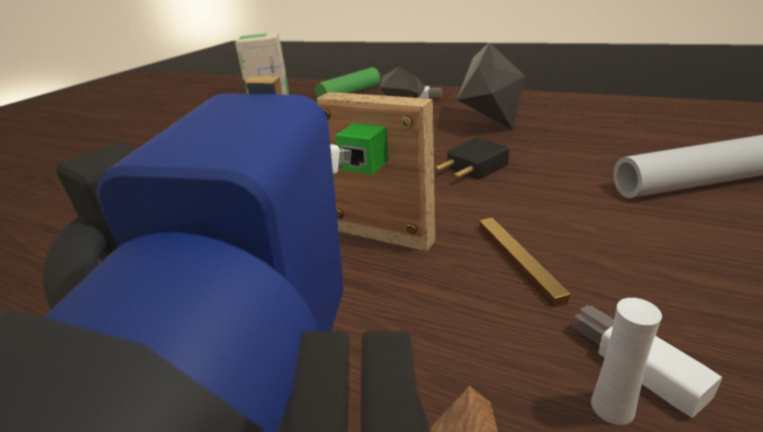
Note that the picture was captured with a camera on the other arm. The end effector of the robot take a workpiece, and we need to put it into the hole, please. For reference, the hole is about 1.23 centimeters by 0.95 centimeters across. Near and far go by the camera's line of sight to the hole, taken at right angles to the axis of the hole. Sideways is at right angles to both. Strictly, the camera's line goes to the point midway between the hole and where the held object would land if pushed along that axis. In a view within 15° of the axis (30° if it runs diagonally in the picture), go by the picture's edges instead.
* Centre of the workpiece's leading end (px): (341, 155)
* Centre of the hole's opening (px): (353, 155)
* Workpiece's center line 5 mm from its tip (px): (335, 155)
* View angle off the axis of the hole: 39 degrees
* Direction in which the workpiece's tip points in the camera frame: [0.45, -0.19, 0.87]
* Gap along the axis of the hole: 12 mm
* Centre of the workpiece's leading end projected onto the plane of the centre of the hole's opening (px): (353, 146)
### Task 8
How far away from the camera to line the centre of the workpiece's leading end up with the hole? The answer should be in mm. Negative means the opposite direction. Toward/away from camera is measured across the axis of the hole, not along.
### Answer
3
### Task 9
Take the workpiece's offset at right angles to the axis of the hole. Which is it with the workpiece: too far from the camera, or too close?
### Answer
Too close to the camera, 3 mm.
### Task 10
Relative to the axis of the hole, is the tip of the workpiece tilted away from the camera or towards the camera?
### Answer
Away
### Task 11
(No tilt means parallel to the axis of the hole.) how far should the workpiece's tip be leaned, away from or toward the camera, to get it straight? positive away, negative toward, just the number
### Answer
-12°
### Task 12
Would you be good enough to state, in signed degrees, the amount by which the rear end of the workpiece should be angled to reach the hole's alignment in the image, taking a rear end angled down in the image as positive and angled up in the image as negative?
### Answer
+14°
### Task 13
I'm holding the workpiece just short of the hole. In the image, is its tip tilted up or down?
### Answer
Down
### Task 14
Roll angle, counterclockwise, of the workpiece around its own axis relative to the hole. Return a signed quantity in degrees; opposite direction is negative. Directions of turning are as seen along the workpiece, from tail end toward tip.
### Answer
-3
